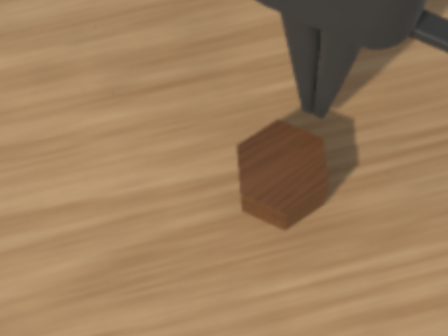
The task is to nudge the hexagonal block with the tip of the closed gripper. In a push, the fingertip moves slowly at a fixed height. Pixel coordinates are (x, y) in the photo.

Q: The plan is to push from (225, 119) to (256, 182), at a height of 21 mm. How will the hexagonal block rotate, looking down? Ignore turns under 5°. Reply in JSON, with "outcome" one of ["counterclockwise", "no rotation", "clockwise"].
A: {"outcome": "counterclockwise"}
